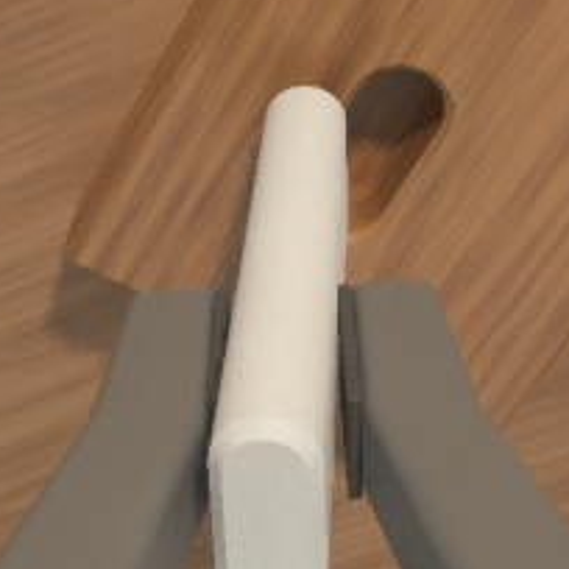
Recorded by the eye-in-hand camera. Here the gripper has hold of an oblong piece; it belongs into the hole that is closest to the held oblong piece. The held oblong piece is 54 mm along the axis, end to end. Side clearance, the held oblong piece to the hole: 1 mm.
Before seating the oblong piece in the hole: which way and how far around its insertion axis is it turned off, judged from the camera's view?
counterclockwise 30°
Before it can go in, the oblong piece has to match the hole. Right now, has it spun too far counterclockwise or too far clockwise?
counterclockwise
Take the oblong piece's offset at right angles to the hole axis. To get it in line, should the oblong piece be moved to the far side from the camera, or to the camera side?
To the far side from the camera, 1.5 mm.
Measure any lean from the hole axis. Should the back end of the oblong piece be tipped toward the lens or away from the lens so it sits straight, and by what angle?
Toward the lens, 3°
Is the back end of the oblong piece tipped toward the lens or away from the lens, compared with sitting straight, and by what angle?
Away from the lens, 3°
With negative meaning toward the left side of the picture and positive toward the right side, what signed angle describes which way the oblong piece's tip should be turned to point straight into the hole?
-3°
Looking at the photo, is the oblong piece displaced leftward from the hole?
Yes
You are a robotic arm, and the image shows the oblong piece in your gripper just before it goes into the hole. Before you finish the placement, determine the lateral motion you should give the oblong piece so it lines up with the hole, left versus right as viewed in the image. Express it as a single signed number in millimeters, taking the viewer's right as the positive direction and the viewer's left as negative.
+7.7 mm
